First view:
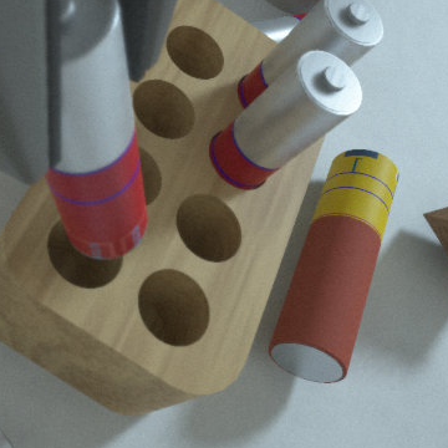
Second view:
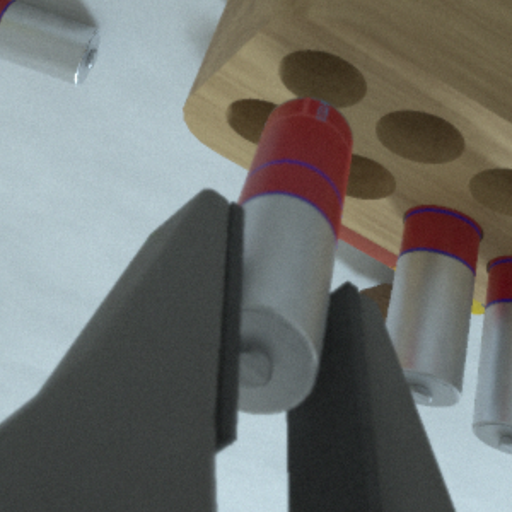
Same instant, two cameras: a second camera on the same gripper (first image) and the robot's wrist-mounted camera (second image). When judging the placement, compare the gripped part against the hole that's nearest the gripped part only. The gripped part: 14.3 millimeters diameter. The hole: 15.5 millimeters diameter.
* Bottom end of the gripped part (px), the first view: (106, 223)
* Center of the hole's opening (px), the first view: (86, 249)
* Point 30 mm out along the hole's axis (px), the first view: (155, 180)
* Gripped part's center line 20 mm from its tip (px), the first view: (90, 162)
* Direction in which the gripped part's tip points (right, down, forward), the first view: [0.17, 0.46, 0.87]
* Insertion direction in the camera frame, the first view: [-0.32, 0.39, 0.86]
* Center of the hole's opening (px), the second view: (321, 79)
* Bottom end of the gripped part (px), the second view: (308, 136)
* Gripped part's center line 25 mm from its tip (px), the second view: (285, 227)
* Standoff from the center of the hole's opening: 12 mm
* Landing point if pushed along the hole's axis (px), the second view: (325, 78)
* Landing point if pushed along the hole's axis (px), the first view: (83, 246)
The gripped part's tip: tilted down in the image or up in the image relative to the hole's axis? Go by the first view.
Down
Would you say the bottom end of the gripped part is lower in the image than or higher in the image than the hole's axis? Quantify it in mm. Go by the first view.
1 mm higher
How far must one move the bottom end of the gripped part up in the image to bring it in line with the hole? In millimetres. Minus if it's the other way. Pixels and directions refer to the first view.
-1
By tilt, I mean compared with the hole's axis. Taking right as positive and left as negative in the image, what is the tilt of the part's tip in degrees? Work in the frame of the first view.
28.7°
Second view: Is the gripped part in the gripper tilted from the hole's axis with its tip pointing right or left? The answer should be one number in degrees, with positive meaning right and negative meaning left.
-0.7
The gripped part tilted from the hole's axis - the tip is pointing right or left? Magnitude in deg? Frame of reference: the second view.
0.7° left
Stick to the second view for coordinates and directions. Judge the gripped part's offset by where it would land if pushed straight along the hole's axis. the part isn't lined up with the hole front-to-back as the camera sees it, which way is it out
forward, toward the camera
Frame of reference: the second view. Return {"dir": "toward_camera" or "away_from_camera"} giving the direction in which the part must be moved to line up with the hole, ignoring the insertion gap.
{"dir": "away_from_camera"}
